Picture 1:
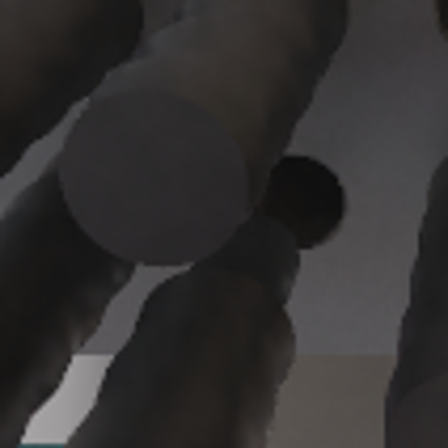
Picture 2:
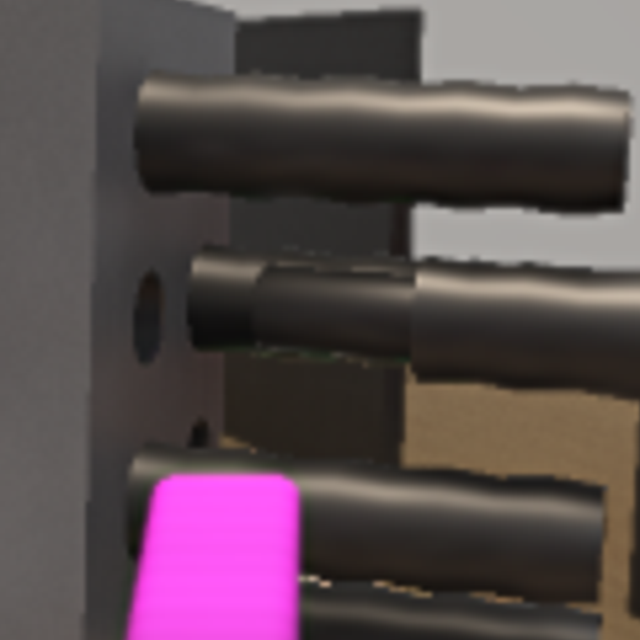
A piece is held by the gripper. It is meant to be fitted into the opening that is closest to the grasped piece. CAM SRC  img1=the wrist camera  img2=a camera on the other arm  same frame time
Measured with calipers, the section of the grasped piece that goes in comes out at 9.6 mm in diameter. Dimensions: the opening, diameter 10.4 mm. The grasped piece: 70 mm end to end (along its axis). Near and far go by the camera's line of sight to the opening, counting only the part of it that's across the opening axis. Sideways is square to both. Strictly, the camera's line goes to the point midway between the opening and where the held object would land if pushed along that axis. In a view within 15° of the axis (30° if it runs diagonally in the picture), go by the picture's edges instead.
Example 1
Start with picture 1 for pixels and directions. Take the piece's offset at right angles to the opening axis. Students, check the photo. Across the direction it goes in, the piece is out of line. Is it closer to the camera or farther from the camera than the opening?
Farther

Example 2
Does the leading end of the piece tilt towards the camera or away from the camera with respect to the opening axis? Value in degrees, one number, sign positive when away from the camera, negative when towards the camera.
-1
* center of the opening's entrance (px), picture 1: x=296, y=202
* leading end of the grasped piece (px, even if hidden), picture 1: x=252, y=254
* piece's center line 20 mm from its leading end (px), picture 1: x=211, y=349
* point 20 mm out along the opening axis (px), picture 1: x=263, y=275
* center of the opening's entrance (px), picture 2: x=149, y=318
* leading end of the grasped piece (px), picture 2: x=263, y=307
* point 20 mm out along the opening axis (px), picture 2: x=320, y=330
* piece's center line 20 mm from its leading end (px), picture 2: x=439, y=320
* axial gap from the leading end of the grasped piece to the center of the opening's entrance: 13.4 mm
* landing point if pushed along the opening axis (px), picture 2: x=148, y=299
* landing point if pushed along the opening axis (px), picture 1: x=275, y=206

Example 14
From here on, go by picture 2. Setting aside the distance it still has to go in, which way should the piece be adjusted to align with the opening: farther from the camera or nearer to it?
Farther
